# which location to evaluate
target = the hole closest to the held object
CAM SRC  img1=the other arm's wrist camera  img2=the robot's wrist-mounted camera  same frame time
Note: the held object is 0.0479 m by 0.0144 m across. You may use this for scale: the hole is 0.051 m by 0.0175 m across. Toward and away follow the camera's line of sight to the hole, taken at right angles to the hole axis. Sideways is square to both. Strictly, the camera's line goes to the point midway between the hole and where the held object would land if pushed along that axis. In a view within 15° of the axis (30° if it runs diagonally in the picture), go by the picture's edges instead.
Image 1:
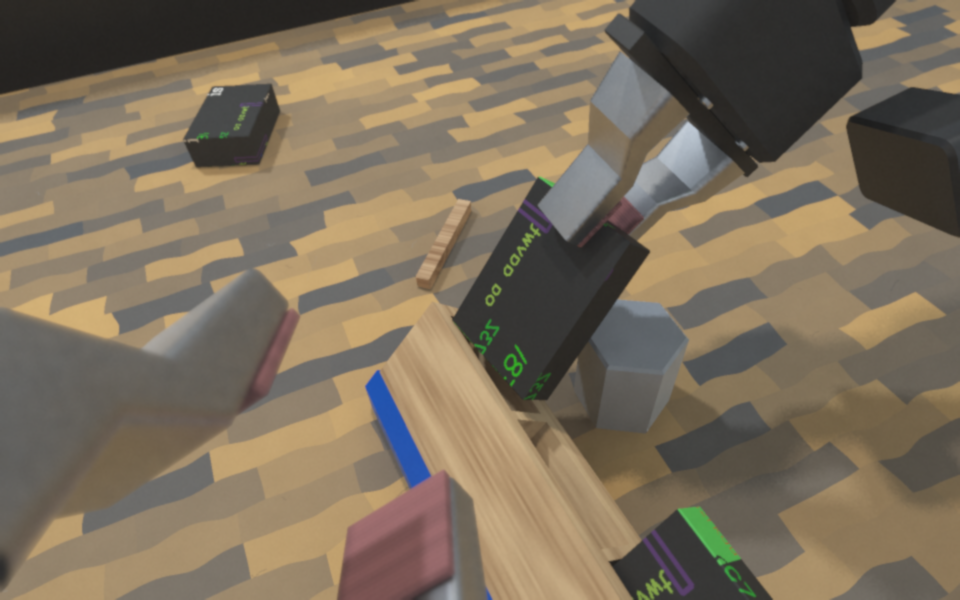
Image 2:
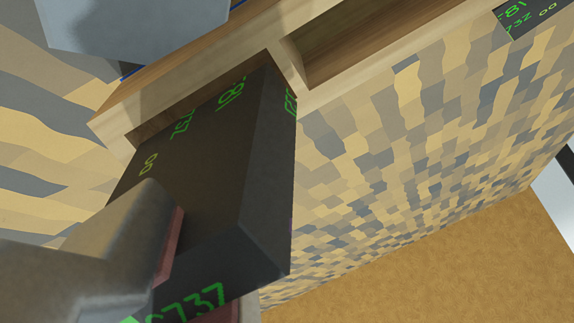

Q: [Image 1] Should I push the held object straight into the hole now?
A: Not yet. Tilt the held object's back end 7 degrees right, pivoting on its leading end. Turn it 3 degrees clockwise, as seen from its back end. Shift the held object 2 mm farther from the camera. Then slide it straight in.
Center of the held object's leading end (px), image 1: x=497, y=359
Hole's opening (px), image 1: x=493, y=362
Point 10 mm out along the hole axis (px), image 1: x=509, y=344
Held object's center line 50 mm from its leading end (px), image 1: x=567, y=250
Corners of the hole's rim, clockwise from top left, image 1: x=450, y=315, x=479, y=322, x=541, y=413, x=511, y=410
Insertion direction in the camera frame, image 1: [-0.58, 0.74, 0.35]
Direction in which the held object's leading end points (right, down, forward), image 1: [-0.50, 0.81, 0.31]
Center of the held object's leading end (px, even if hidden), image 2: x=216, y=123
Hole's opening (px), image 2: x=209, y=116
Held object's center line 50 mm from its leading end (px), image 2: x=177, y=239
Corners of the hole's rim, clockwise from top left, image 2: x=123, y=135, x=266, y=47, x=297, y=97, x=159, y=177
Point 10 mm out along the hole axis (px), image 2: x=205, y=130
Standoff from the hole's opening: 3 mm
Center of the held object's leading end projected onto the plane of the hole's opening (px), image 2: x=217, y=119
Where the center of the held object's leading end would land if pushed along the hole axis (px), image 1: x=492, y=364

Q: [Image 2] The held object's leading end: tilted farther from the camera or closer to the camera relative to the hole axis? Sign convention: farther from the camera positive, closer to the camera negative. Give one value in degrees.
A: -6
